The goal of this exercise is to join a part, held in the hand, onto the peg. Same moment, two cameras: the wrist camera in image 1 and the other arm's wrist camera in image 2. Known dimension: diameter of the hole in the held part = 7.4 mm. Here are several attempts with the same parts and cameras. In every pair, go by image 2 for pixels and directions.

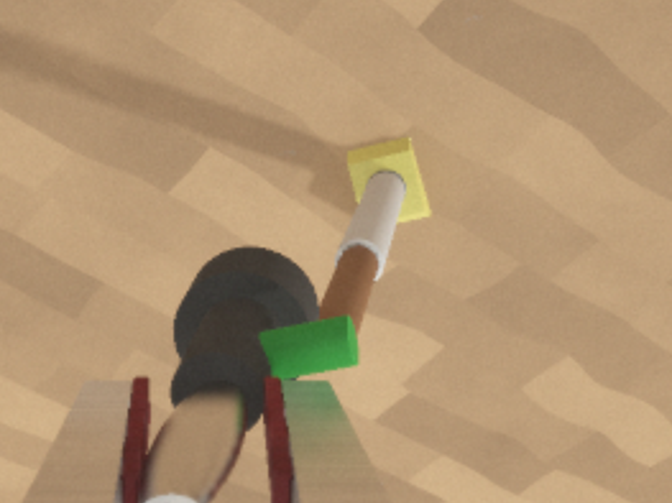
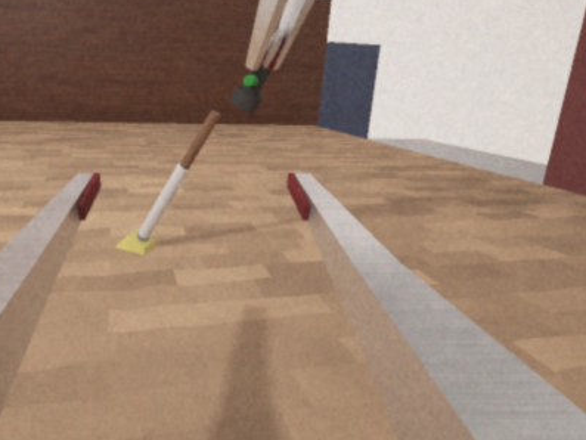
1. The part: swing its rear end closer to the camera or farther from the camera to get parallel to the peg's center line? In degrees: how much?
Closer, 1 degree
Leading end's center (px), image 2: (242, 106)
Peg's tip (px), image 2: (216, 112)
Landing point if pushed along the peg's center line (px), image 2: (233, 121)

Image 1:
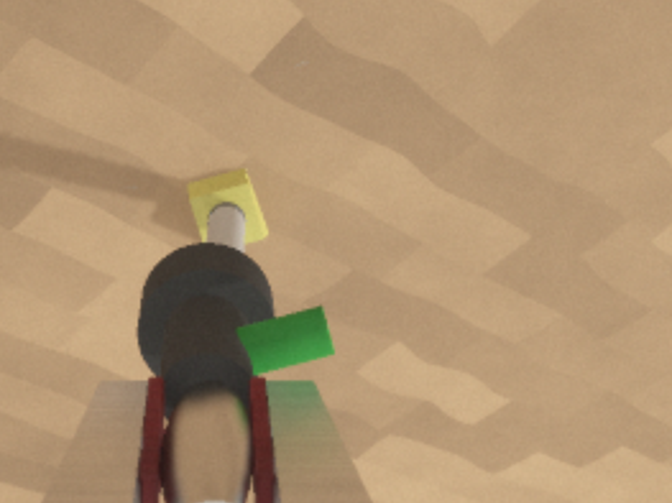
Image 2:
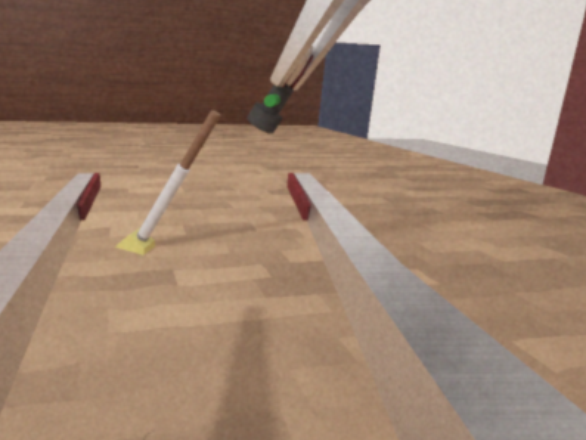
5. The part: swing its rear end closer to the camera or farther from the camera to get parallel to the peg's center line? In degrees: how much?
Farther, 2 degrees
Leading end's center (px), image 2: (260, 125)
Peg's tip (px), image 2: (216, 112)
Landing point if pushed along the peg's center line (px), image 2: (249, 141)

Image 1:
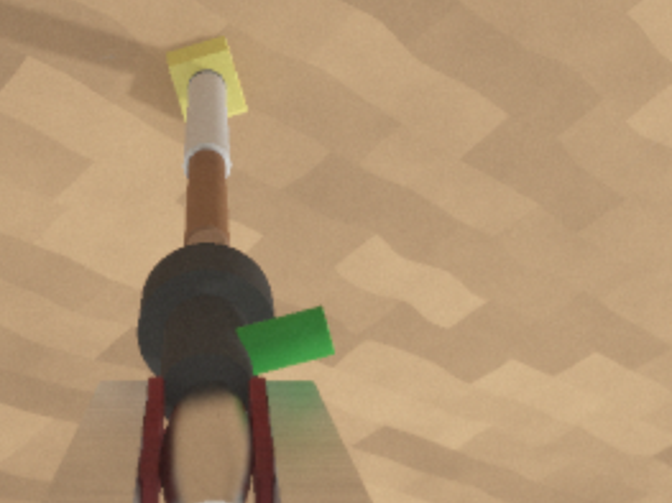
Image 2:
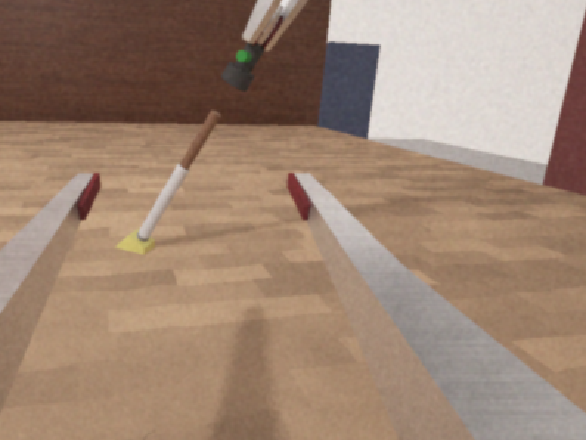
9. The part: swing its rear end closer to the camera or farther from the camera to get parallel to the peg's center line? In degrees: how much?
0 degrees
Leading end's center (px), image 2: (233, 83)
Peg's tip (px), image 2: (216, 112)
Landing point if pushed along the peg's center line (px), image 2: (216, 112)
